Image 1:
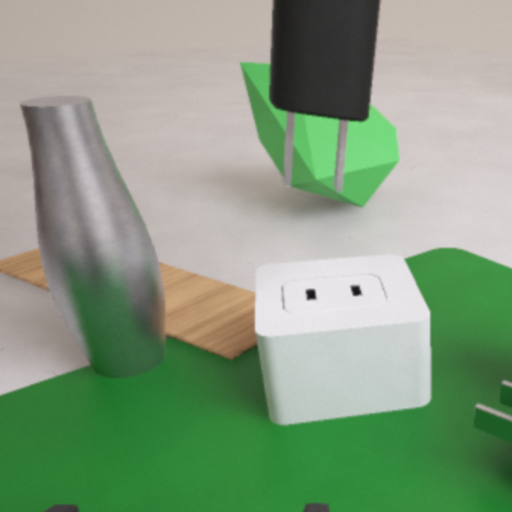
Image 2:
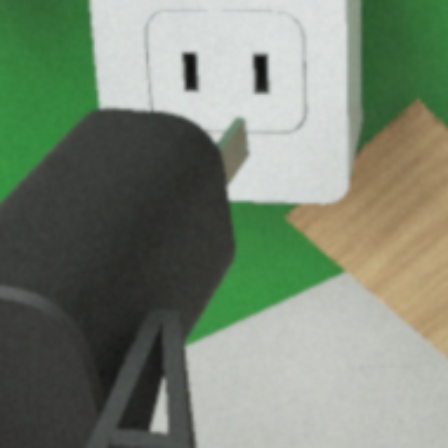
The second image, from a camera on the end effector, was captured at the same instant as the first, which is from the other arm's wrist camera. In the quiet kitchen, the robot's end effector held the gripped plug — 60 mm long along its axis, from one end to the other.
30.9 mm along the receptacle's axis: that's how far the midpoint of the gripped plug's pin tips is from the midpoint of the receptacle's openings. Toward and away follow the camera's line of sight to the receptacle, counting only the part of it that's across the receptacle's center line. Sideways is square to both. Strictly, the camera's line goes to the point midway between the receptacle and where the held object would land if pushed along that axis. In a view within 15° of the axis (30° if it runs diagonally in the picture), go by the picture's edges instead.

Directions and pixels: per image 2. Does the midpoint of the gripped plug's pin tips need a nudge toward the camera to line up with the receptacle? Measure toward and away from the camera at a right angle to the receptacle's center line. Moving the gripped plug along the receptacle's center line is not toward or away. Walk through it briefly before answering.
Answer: Image 2: leading end at (204, 131), receptacle at (225, 73)
Image 1: leading end at (312, 187), receptacle at (333, 292)
Let g be the gap along the axis, d the offset away from image 2's camera, and s the offset to the right in image 2
s ≈ 1.4 mm
In image 2 it looks 9.2 mm out along the axis: 0.41 g + 0.91 d - 0.01 s = 9.2
In image 1 it looks 26.9 mm out along the axis: 0.91 g + 0.37 d + 0.18 s = 26.9
Solving: g = 30.8 mm, d = -3.8 mm
So: no

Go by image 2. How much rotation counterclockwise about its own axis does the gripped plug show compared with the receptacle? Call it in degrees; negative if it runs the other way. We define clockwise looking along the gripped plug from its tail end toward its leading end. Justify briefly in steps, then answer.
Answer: Across its leading end, its midline runs from (161, 128) to (248, 135)
Matched to the receptacle, that would run from (161, 126) to (248, 136)
So it's rolled about 2° counterclockwise
So: 2

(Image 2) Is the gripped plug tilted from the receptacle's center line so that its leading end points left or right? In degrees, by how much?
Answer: right, 6°

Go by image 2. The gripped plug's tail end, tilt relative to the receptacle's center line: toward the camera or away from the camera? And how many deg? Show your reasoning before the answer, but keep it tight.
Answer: If it were straight, the gripped plug would be seen about 27° from end-on
It's seen about 37° from end-on
Its tail end leans 37 - 27 = 10° away from the camera, so its leading end points toward the camera
So: away, 10°
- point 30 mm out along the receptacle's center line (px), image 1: (324, 187)
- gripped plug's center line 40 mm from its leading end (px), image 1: (324, 11)
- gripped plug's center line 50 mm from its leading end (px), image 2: (49, 335)
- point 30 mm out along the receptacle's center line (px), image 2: (186, 144)
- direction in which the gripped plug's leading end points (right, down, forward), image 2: [0.17, -0.43, 0.89]
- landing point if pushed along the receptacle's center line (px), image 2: (242, 59)
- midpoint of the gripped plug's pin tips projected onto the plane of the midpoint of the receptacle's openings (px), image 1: (323, 297)
